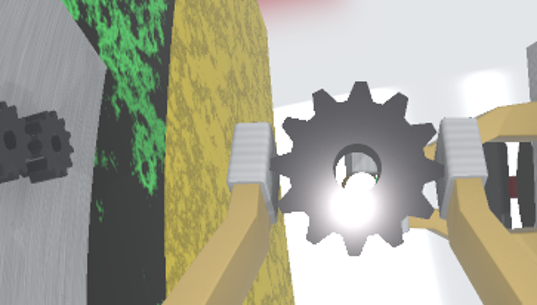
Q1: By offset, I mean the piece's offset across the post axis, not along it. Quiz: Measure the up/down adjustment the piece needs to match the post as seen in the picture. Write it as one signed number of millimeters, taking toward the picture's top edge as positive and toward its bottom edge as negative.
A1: -4.2 mm
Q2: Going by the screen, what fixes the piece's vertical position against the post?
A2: Bring it lower
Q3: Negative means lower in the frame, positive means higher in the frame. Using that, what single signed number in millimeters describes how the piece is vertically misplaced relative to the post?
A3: +4.2 mm
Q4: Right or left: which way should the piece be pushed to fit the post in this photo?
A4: It should be pushed to the right.
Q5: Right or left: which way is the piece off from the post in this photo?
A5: It's off to the left.
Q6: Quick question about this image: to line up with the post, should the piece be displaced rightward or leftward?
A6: It should be displaced rightward.
